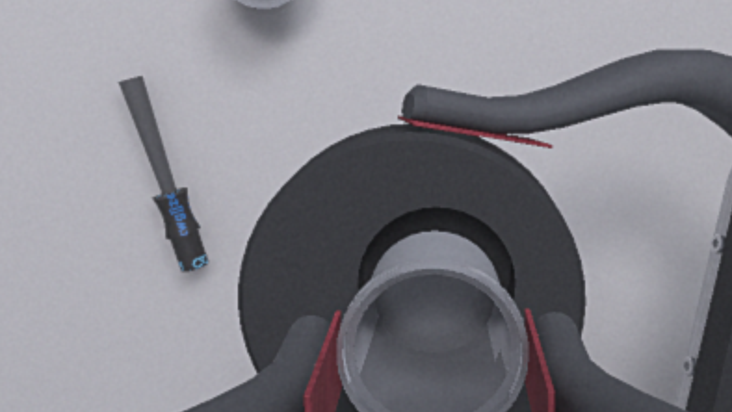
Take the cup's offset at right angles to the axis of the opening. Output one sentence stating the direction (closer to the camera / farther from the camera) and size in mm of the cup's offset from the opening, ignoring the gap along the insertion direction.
The cup is 2.4 mm closer to the camera.
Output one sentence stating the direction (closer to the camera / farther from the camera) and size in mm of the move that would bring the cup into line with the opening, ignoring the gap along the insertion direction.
Move it 2.4 mm farther from the camera.
